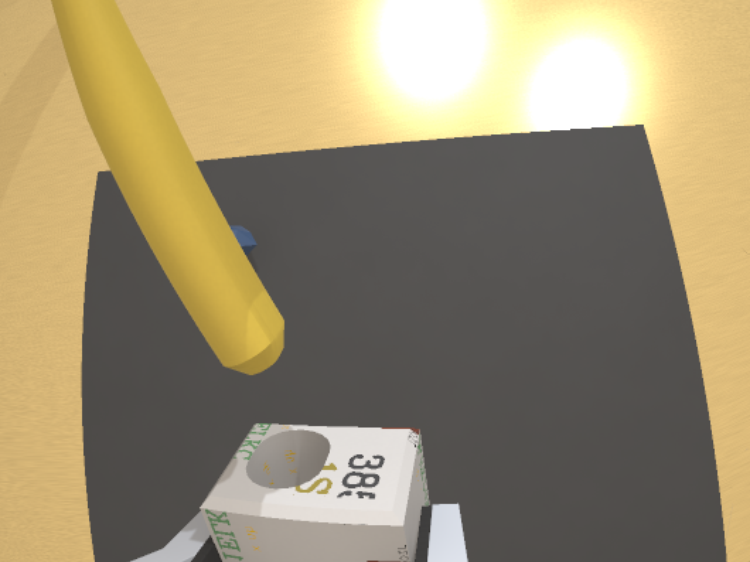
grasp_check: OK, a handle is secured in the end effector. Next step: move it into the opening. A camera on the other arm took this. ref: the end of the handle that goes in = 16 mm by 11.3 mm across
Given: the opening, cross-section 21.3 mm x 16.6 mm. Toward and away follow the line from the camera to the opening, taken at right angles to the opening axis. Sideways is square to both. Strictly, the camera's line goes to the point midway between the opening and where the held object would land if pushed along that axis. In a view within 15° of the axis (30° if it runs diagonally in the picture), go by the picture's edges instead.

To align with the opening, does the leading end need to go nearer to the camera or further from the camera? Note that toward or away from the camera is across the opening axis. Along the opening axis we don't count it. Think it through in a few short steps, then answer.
Leading end at [265, 359], opening at [288, 457]
Gap along the axis ≈ 25.8 mm
Pushed straight in, it lands at [292, 472]
Its miss has a component of 15.6 px nearer to the camera
Scale that way ≈ 2.81 px/mm
Offset = 15.6 / 2.81 = 5.6 mm
Answer: further

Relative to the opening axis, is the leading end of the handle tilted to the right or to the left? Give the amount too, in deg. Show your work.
Leading end at [265, 359]
50 mm back along its center line: [126, 108]
If it were straight, that would be at [226, 73]
The difference has a component of 104.6 px to the left
At about 5.78 px/mm, that's 104.6 / 5.78 = 18.1 mm
Its back end leans asin(18.1 / 50) = 21° that way, so its leading end points to the right
Answer: 21 degrees right

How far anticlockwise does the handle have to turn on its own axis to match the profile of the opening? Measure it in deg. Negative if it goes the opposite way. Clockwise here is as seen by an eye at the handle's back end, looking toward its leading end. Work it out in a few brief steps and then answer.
Across its leading end, its midline runs from [250, 365] to [280, 353]
Matched to the opening, that would run from [251, 364] to [280, 353]
So it's rolled about 1° anticlockwise
Answer: -1

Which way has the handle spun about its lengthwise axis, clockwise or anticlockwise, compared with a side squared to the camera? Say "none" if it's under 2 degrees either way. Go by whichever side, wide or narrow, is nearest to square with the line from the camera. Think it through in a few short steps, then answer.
Across its leading end, its midline runs from [250, 365] to [280, 353]
Square to the camera, that would run from [250, 369] to [280, 349]
So it's rolled about 33° clockwise
Answer: clockwise

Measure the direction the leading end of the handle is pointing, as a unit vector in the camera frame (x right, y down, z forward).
[0.43, 0.88, 0.20]

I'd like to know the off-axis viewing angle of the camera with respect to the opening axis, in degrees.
55

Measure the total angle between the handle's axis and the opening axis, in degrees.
22
